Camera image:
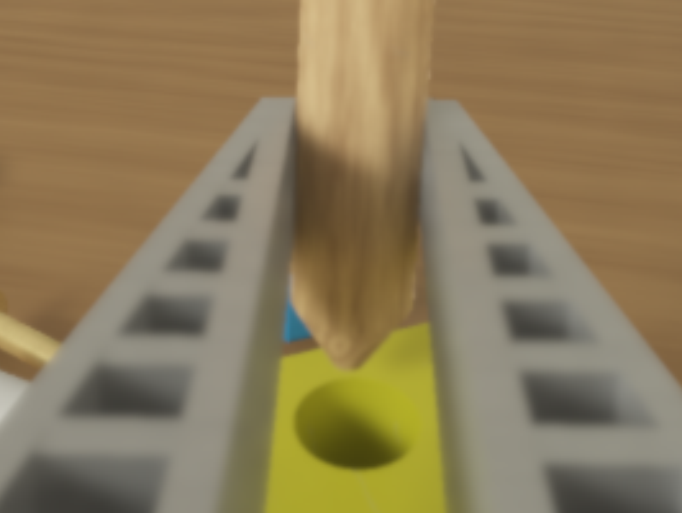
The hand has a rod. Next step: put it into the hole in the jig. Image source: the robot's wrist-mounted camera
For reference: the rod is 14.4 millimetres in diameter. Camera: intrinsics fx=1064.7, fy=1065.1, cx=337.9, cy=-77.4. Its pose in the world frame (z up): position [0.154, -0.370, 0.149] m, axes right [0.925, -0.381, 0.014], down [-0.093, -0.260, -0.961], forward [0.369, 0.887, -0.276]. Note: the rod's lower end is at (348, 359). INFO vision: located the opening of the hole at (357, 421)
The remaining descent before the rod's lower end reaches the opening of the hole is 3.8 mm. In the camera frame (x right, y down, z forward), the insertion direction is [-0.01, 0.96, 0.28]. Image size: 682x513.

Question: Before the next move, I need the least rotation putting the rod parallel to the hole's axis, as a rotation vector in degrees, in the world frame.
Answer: [0, -2, 0]
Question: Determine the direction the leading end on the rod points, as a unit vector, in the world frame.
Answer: [-0.03, -0.01, -1.00]
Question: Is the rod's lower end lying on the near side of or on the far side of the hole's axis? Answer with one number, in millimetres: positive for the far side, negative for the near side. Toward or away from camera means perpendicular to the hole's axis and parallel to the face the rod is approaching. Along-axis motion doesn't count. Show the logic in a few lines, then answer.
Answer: Leading end at (348, 359), hole at (357, 421)
Gap along the axis ≈ 3.8 mm
Pushed straight in, it lands at (347, 385)
Its miss has a component of 35.1 px to the far side
Scale that way ≈ 6.02 px/mm
Offset = 35.1 / 6.02 = 5.8 mm
Answer: 5.8
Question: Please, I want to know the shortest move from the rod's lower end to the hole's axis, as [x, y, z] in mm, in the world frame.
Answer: [-1.3, -5.8, 0.0]
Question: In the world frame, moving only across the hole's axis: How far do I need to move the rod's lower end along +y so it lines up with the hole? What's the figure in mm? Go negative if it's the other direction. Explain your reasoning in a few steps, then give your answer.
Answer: Move right ≈ 1.2 mm, along [0.91, -0.41, 0.00]
Move to the far side ≈ -5.8 mm, along [0.41, 0.91, 0.00]
y: 1.2 × -0.41 + -5.8 × 0.91 = -5.8 mm
Answer: -5.8
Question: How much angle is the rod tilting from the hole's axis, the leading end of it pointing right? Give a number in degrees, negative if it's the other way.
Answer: -2
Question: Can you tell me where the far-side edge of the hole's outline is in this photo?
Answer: (357, 377)
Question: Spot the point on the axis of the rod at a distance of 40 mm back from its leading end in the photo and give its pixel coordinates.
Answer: (364, 45)
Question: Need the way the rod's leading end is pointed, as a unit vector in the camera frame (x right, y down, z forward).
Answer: [-0.04, 0.97, 0.26]
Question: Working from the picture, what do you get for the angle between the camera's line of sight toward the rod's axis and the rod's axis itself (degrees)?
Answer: 53°
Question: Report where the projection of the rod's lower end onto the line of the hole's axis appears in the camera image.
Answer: (357, 393)
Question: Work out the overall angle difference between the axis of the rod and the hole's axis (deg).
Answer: 2°
